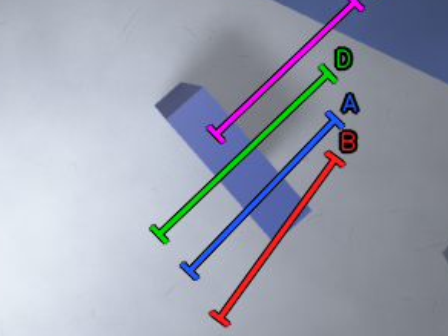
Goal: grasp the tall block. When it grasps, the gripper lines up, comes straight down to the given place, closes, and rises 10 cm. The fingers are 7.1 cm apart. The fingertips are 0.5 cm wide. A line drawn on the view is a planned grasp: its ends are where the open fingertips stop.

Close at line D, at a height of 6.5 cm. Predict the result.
It's held firmly, and lifts cleanly.
